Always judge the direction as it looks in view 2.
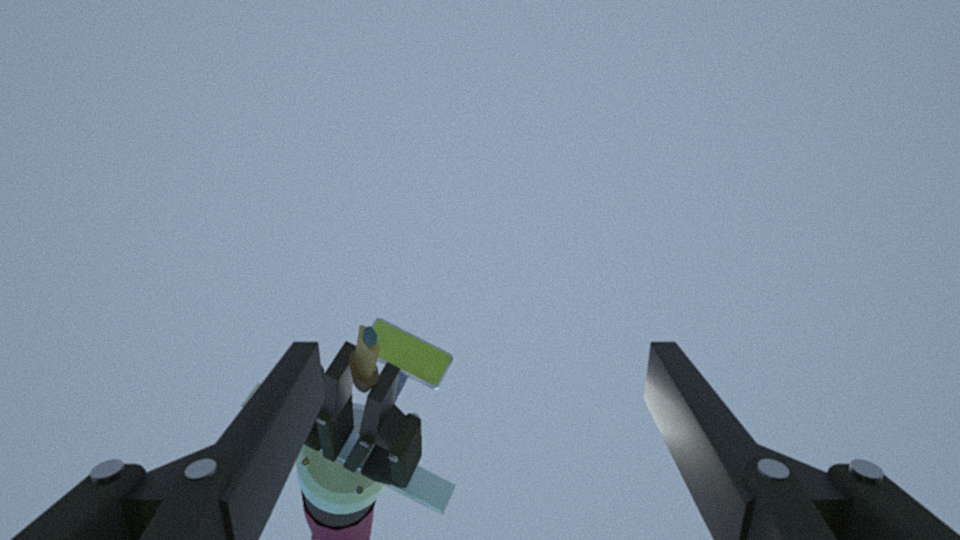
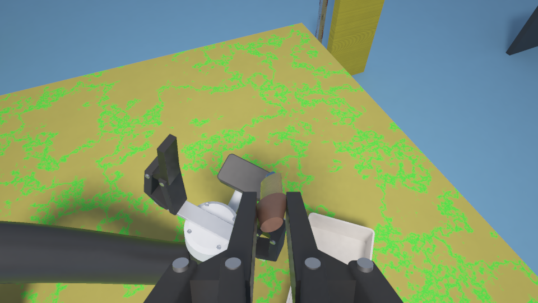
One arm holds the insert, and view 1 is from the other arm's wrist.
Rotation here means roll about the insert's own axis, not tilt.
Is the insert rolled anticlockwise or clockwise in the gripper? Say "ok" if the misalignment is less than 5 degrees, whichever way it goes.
anticlockwise
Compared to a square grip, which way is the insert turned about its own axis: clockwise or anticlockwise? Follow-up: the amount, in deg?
anticlockwise, 31 degrees
